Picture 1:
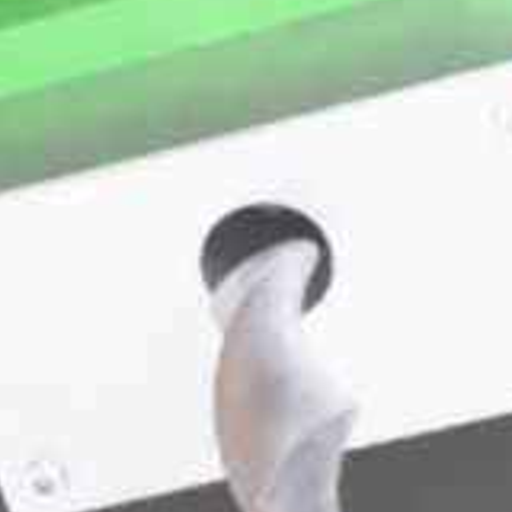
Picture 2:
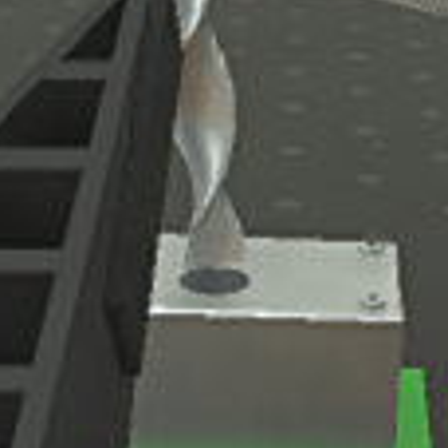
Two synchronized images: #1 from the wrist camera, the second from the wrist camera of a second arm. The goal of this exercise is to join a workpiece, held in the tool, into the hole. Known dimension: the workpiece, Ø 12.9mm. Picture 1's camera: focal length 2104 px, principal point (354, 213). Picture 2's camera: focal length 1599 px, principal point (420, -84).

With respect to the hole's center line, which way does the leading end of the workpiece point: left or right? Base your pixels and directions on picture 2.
right
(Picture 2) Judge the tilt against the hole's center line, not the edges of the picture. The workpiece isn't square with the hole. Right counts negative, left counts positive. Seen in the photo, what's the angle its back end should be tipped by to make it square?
-8°
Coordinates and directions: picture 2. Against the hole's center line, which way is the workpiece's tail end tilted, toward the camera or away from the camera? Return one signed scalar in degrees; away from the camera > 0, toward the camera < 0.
+2
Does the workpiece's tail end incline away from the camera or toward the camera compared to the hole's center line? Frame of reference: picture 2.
away
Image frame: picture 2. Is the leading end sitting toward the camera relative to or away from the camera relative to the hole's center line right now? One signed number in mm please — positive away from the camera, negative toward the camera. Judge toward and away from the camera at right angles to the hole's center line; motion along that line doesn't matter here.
0.0
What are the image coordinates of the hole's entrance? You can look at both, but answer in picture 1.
(266, 264)
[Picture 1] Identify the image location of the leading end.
(263, 281)
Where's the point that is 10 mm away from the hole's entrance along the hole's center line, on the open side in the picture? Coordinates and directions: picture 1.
(260, 309)
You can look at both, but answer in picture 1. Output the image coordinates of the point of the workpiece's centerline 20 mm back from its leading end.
(280, 378)
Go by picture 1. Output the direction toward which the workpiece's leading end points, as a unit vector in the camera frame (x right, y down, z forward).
[-0.11, -0.41, 0.90]
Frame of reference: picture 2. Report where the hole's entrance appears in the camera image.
(215, 280)
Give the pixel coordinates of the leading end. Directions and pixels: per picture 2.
(216, 261)
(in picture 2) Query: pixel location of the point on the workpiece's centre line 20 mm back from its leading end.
(206, 158)
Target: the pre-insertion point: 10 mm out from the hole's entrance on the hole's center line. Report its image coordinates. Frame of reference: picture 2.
(217, 230)
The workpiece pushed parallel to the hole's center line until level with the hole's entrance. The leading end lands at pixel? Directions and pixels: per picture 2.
(215, 280)
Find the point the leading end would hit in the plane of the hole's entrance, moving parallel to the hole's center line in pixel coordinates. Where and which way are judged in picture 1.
(266, 264)
